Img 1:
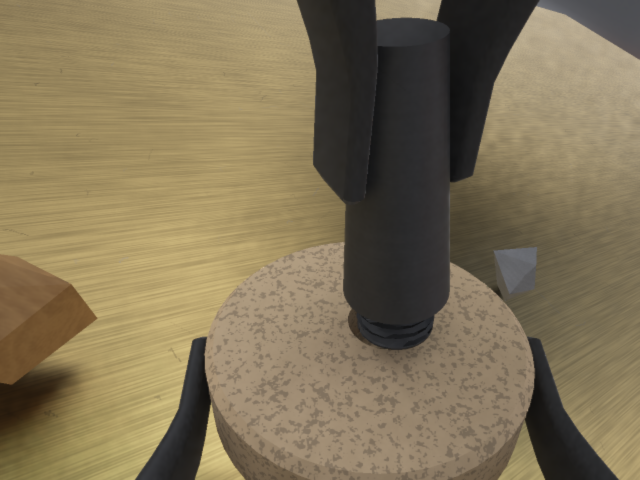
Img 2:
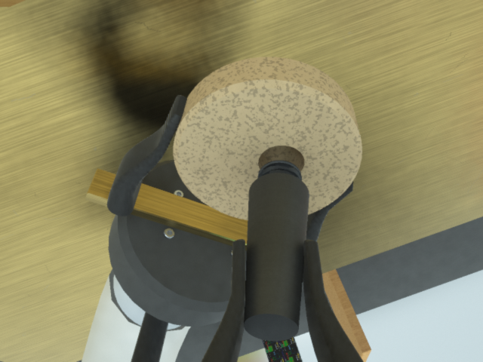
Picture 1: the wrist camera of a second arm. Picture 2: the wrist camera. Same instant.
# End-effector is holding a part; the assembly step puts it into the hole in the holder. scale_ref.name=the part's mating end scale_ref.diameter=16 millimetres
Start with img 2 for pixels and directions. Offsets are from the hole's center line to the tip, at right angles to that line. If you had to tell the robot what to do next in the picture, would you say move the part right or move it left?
I'd say move it right.
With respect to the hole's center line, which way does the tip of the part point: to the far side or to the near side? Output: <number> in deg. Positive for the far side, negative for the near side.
2
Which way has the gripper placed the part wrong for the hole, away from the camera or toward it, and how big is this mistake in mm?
Away from the camera, 4 mm.
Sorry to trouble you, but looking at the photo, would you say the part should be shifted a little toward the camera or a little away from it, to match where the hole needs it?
toward
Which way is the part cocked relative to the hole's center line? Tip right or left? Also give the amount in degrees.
right, 3 degrees
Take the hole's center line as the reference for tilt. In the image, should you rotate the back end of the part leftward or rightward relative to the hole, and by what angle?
Rightward, 3°
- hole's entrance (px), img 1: [386, 320]
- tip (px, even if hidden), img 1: [395, 323]
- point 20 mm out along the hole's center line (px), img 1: [393, 246]
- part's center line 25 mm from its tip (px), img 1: [396, 224]
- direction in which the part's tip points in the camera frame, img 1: [0.07, 0.80, 0.59]
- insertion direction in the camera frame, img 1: [0.00, 0.81, 0.59]
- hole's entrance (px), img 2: [281, 163]
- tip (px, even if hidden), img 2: [279, 175]
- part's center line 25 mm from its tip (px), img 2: [276, 228]
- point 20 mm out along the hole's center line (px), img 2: [282, 204]
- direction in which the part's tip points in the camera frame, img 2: [0.10, -0.68, 0.72]
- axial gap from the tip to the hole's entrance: 0.3 cm
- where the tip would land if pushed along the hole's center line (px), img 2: [279, 170]
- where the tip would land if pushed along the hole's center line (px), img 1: [394, 332]
